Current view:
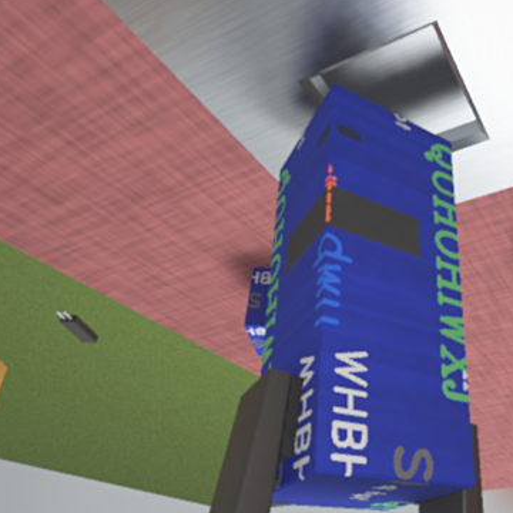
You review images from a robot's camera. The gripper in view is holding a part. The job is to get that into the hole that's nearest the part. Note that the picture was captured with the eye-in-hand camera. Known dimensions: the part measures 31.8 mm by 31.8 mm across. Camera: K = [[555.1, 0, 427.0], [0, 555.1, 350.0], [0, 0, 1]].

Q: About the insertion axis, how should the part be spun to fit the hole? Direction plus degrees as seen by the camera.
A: CW 31°
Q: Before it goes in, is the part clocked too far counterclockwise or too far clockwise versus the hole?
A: counterclockwise
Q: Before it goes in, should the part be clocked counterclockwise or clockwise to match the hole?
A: clockwise
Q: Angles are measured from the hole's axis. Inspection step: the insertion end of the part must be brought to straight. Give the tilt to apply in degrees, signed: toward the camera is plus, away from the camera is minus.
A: -2°
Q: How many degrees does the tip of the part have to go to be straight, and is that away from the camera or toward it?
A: 2°, away from the camera
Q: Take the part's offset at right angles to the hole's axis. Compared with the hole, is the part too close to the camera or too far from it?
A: Too far
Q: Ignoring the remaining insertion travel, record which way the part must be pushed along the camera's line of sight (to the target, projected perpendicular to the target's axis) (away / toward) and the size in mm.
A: Toward, 4.4 mm
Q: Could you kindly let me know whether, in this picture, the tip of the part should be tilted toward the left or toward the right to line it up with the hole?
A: The tip should be tilted toward the right.
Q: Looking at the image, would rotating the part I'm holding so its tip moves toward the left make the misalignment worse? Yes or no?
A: Yes
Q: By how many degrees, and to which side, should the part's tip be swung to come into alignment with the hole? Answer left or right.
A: 2 degrees, right
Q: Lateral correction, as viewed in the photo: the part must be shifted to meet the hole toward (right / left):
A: Right
